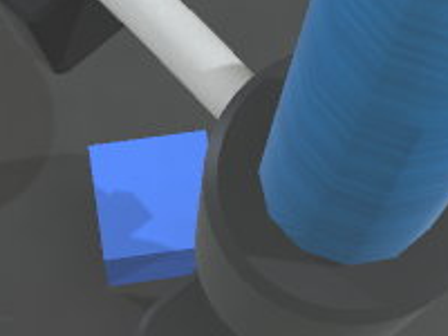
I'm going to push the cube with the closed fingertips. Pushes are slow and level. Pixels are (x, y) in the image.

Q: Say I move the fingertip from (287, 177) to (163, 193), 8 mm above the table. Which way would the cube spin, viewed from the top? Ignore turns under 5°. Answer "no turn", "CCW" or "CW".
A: CCW

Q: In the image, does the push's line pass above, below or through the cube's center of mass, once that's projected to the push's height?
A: Above it
